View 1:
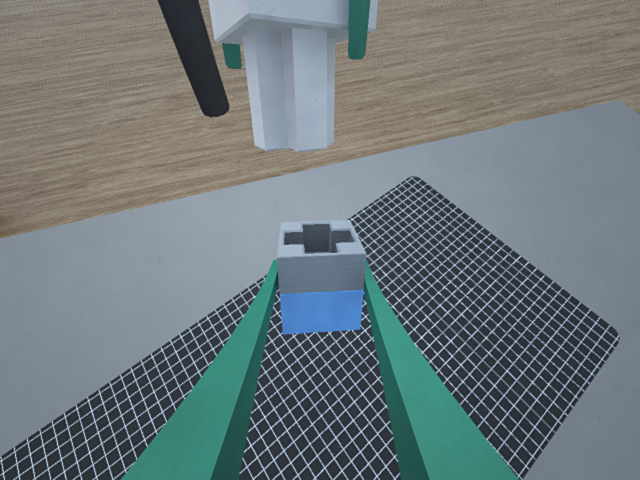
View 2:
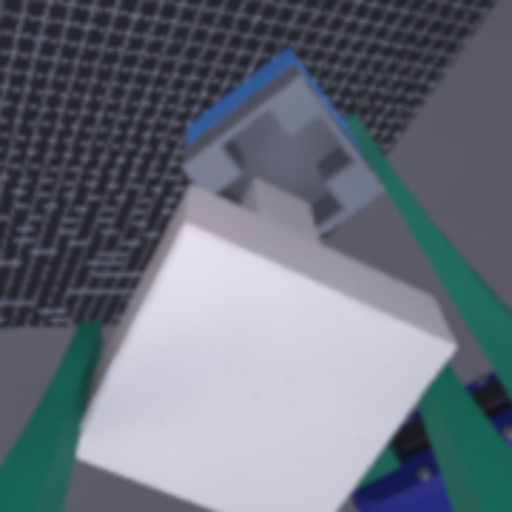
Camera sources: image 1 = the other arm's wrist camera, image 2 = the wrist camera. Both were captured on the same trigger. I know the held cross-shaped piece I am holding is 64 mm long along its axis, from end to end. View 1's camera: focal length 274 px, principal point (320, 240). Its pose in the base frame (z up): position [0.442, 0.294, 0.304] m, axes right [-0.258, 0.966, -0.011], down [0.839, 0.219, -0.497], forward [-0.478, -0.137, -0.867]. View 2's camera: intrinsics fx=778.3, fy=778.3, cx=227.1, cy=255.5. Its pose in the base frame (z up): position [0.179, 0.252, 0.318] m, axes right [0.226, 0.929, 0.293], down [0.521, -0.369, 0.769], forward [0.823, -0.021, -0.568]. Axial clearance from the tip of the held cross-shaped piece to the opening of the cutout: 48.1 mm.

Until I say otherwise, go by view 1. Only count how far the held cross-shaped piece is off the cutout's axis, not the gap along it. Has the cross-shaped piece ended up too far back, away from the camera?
Yes

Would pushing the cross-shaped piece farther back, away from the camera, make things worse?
Yes

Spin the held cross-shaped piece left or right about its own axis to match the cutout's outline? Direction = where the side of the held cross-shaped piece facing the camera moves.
left

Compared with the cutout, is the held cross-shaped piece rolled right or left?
right

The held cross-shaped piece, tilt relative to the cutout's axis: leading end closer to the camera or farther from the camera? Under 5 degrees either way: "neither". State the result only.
neither

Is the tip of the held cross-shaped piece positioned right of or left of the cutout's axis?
left

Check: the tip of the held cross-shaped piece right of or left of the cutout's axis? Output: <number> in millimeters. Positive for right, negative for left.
-11.6

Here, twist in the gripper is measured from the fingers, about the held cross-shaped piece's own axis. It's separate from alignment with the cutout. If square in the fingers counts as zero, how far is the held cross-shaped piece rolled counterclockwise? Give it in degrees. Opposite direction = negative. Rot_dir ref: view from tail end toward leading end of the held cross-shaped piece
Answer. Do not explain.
-29.2
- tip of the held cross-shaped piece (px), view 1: (295, 145)
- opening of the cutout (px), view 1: (318, 235)
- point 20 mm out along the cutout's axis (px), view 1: (318, 202)
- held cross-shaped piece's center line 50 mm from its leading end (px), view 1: (288, 21)
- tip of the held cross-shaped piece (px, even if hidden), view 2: (247, 251)
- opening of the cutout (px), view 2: (284, 179)
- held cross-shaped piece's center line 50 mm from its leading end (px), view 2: (252, 361)
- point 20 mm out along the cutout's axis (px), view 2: (288, 201)
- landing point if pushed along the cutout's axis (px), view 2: (244, 188)
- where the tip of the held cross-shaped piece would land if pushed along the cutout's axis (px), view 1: (298, 232)
